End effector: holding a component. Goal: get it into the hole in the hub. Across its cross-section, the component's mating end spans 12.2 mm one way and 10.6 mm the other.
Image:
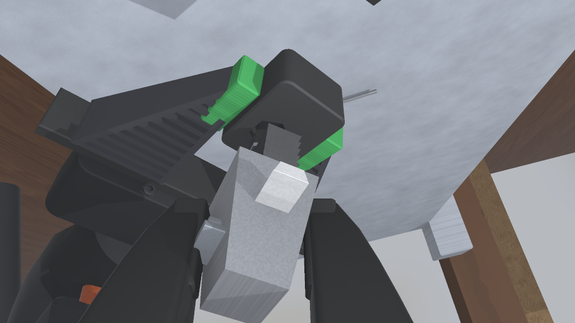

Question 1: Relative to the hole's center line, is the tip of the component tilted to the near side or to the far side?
far side
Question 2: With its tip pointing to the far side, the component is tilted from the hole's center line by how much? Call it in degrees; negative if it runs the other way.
7
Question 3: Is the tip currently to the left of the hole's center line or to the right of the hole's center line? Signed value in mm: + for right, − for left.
0
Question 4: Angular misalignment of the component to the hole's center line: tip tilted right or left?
right
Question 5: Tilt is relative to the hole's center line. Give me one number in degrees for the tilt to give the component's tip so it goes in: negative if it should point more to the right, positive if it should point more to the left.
+3°
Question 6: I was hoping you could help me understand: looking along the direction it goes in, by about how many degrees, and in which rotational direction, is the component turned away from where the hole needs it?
17° counterclockwise
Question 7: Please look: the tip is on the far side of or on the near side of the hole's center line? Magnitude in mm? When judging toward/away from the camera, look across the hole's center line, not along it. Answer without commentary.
0 mm
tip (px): [269, 142]
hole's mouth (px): [269, 134]
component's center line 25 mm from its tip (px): [259, 201]
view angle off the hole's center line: 45°
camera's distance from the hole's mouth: 13.4 cm
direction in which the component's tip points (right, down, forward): [0.08, -0.65, 0.76]
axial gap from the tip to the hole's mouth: 3 mm
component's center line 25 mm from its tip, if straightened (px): [263, 208]
